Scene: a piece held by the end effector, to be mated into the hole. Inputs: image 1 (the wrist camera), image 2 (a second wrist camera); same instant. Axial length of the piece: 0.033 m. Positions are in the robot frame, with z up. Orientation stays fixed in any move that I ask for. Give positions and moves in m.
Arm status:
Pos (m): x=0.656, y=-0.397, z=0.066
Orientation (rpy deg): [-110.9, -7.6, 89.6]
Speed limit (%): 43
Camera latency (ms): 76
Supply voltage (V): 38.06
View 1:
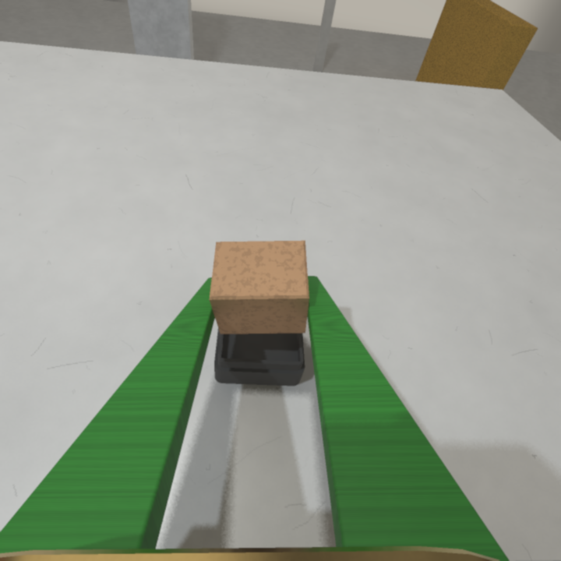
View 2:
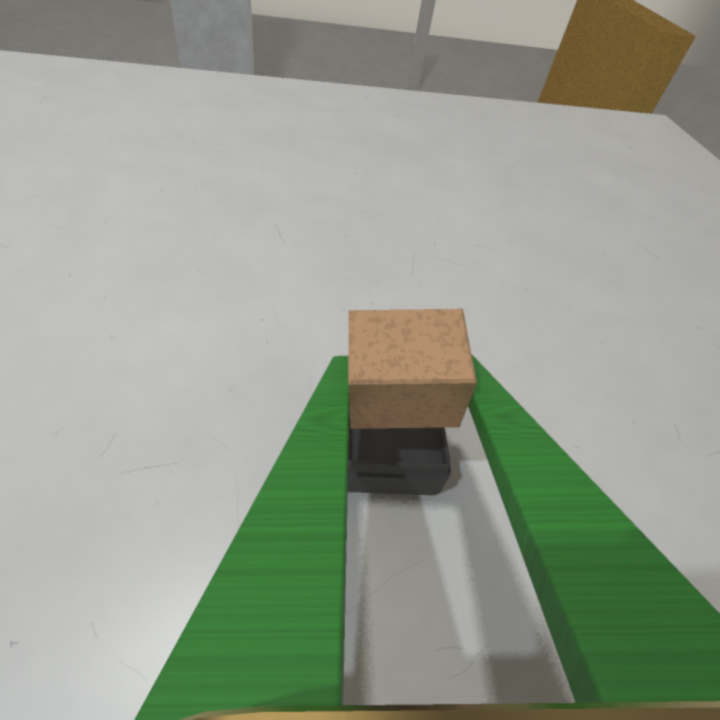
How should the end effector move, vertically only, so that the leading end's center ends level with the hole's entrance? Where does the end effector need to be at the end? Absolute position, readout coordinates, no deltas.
x=0.656, y=-0.397, z=0.044

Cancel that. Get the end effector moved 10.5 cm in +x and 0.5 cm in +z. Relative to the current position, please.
x=0.105, y=0.000, z=0.005
